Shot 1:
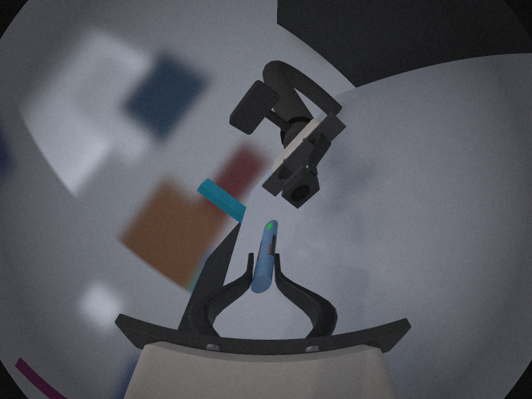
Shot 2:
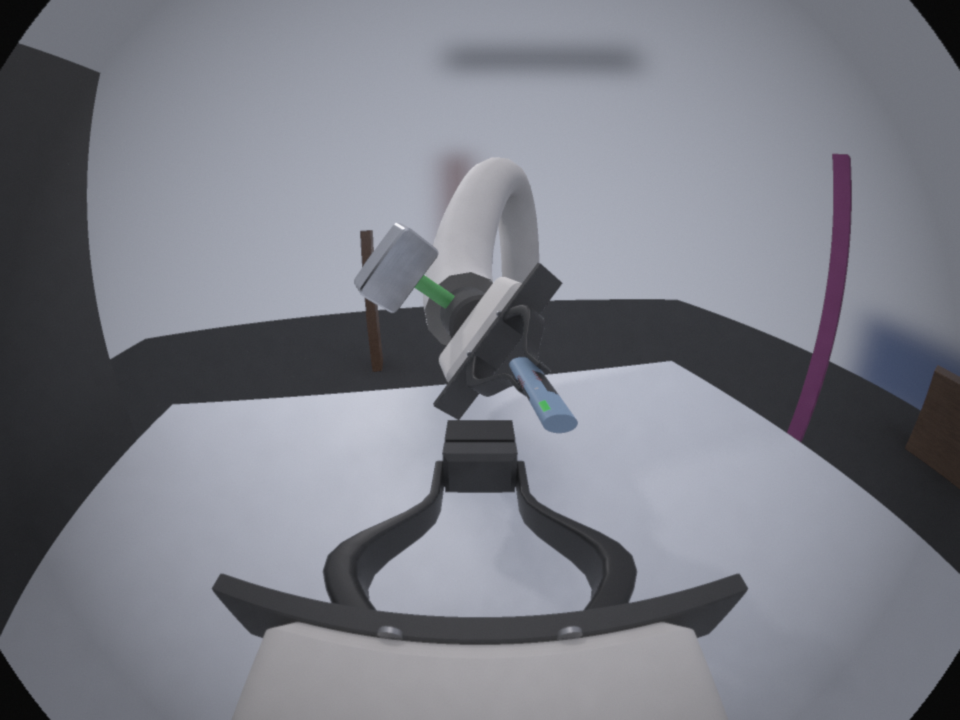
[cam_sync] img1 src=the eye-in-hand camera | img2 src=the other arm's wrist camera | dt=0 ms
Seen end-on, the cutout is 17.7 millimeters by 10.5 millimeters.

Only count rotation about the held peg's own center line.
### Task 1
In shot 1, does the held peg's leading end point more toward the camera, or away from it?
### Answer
Away
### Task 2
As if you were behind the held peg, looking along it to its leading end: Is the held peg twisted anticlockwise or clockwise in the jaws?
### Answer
Clockwise
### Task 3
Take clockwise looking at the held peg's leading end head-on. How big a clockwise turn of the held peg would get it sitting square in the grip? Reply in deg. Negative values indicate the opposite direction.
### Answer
26
